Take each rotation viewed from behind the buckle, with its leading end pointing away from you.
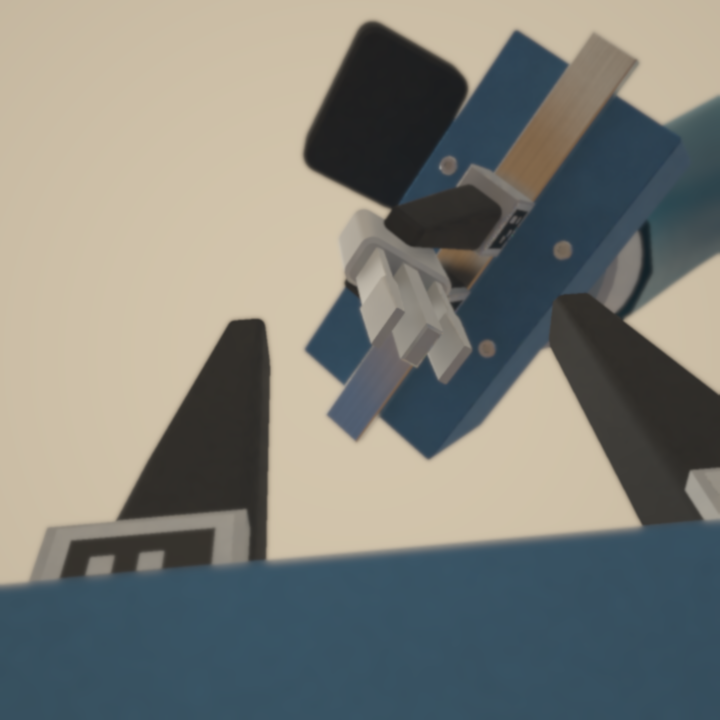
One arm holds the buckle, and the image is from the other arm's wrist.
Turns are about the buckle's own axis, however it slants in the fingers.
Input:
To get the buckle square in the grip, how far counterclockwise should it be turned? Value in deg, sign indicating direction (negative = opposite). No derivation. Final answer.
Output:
0
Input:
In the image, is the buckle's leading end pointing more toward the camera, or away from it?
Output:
Toward
